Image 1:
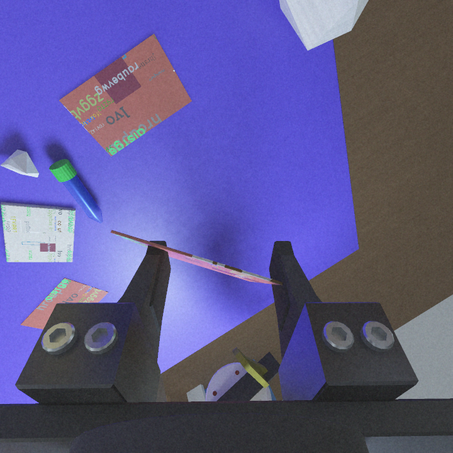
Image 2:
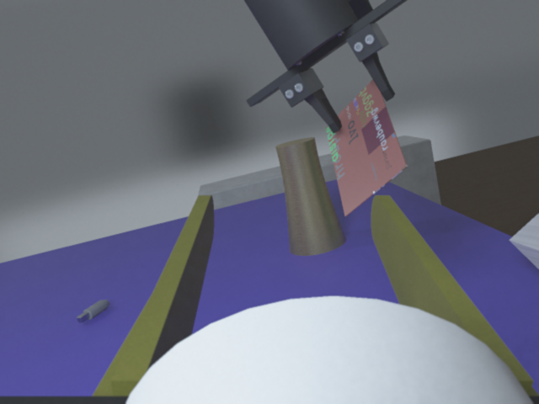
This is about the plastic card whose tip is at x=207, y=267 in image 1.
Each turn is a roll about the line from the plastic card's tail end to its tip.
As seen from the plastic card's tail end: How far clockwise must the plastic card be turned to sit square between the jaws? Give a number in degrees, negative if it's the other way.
-17

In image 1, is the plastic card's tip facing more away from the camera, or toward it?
Away

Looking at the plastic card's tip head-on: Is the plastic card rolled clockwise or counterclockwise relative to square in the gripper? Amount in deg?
17 deg counterclockwise

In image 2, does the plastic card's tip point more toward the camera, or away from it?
Toward

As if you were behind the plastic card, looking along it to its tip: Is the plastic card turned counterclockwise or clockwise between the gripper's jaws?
Clockwise

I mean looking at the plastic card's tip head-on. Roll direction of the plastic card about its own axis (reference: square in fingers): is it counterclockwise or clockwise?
Counterclockwise
